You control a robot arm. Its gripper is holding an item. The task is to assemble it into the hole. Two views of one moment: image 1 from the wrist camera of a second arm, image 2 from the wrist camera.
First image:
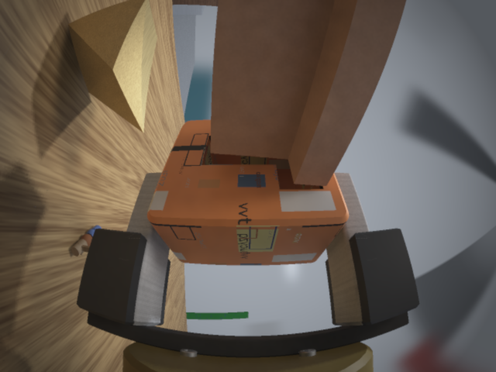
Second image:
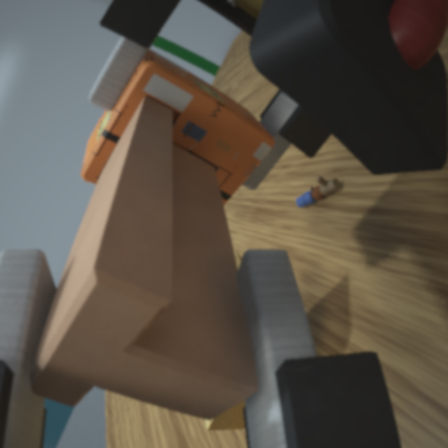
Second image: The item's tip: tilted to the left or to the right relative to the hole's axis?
Right
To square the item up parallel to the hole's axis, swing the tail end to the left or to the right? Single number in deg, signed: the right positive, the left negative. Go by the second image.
5
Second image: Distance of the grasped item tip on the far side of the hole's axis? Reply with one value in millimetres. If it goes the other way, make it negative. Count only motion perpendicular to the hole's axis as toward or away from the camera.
-2.9
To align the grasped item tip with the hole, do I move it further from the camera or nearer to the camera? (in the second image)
Further
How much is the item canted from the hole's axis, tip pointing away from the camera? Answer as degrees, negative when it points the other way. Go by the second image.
5
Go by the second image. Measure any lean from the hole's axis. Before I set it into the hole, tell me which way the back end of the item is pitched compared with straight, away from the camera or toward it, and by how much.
Toward the camera by 5°
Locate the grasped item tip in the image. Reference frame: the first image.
(264, 146)
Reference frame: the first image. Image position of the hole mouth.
(258, 148)
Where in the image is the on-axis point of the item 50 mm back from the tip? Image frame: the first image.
(292, 14)
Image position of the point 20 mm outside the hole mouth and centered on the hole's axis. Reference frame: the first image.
(260, 104)
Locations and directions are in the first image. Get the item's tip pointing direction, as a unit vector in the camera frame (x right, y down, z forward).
[-0.13, 0.66, 0.74]
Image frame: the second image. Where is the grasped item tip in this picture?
(164, 158)
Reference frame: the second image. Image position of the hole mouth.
(165, 161)
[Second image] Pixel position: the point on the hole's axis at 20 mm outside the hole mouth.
(169, 183)
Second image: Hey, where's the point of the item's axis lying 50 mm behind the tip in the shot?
(160, 220)
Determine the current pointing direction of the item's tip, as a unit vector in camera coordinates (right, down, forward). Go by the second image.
[0.06, -0.65, 0.75]
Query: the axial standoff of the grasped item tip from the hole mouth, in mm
2.6 mm
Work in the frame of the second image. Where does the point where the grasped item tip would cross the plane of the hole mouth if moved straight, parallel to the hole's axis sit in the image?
(163, 155)
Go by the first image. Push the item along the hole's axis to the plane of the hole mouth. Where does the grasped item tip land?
(264, 151)
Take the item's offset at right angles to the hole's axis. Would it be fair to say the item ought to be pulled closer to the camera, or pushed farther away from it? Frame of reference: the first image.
pushed
